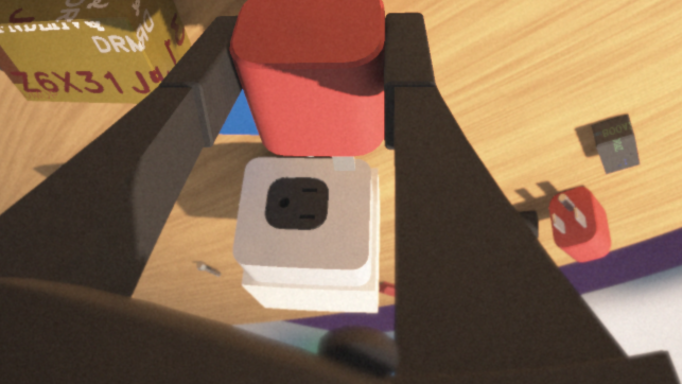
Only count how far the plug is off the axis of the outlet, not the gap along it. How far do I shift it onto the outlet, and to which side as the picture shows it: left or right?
17.0 mm to the left
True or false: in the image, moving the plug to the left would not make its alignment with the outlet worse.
True
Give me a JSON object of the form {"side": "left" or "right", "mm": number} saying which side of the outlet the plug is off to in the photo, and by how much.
{"side": "right", "mm": 17.0}
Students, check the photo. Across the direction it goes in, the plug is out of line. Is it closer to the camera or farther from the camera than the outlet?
Closer
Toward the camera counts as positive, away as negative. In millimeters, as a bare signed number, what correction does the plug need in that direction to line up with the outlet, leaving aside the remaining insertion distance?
-17.1
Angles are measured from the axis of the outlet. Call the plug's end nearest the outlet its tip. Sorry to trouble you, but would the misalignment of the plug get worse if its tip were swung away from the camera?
No
